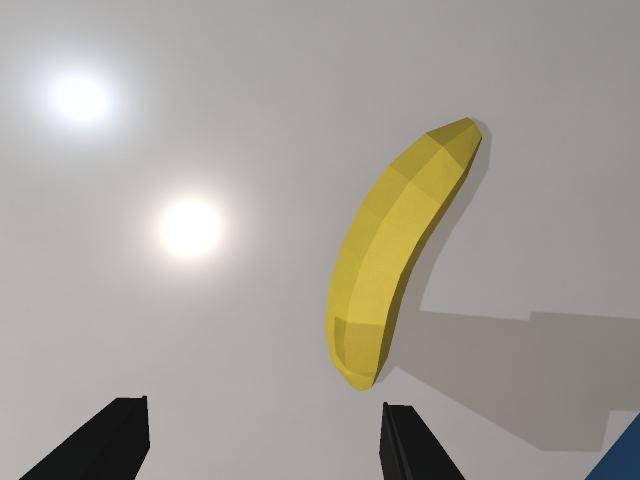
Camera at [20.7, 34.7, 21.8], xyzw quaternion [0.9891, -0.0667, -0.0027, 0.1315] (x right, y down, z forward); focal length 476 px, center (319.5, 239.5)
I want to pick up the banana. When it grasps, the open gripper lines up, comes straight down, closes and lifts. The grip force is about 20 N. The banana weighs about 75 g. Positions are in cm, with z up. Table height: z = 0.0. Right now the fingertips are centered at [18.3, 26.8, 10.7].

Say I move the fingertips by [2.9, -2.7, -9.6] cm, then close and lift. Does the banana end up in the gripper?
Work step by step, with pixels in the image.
Open fingertips: [289, 336] and [419, 340]
Their height above the table: 1.1 cm
Way in: clear.
The fingers overlap it by 1.7 cm from their tips.
Width at the pads: 3.2 cm
Once gripped, the pads press on it about 5° from head-on.
Weight: about 75 g
Center of mass: [386, 260], 3.8 cm horizontally from the middle of where it's gripped
The pads can hold that.
Answer: Yes
